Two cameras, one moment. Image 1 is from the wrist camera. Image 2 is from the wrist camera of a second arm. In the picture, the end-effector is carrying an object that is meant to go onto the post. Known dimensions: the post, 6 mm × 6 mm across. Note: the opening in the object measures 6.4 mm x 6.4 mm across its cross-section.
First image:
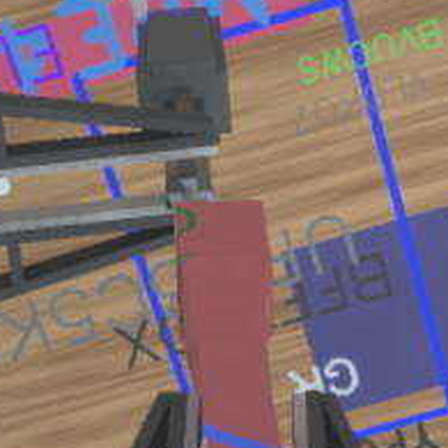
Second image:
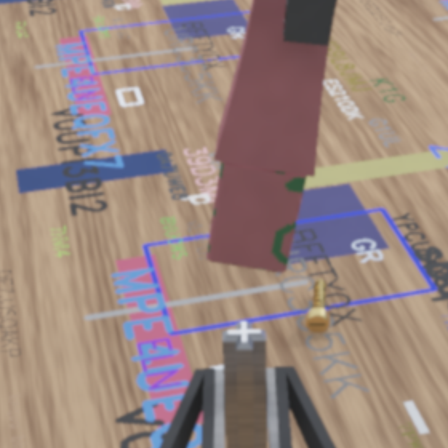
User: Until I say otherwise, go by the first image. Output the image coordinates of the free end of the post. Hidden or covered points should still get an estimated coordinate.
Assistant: (189, 203)
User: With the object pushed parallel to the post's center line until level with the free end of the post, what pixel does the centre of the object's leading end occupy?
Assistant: (216, 206)
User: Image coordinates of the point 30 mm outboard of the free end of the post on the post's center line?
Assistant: (194, 295)
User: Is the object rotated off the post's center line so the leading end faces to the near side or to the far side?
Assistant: Near side
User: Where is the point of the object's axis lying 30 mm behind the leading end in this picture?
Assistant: (233, 388)
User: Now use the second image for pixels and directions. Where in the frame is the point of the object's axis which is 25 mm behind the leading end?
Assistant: (281, 68)
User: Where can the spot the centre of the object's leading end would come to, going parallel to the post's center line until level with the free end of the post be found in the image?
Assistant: (248, 317)
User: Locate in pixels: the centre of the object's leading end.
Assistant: (247, 247)
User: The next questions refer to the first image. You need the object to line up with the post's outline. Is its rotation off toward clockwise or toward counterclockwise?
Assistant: It's off toward clockwise.
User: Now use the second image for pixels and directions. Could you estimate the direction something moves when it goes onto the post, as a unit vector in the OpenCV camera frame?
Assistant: [0.01, 0.80, 0.60]
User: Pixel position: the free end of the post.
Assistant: (244, 331)
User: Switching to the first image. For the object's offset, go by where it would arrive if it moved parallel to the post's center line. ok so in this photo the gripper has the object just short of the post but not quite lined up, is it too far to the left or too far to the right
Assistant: too far to the right
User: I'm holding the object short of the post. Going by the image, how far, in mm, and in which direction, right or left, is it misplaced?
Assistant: 3.3 mm, right
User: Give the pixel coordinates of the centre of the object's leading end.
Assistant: (219, 238)
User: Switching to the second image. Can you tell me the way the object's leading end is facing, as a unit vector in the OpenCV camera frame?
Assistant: [-0.16, 0.79, 0.59]
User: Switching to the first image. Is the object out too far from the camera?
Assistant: Yes
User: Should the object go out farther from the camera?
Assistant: No
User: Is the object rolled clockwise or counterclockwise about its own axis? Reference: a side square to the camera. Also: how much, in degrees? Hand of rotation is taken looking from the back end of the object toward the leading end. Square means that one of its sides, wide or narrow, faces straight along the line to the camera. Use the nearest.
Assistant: Clockwise, 4.1°
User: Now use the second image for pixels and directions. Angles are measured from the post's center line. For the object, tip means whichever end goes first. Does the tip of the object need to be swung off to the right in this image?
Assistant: Yes.
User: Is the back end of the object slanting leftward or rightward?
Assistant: It slants rightward.
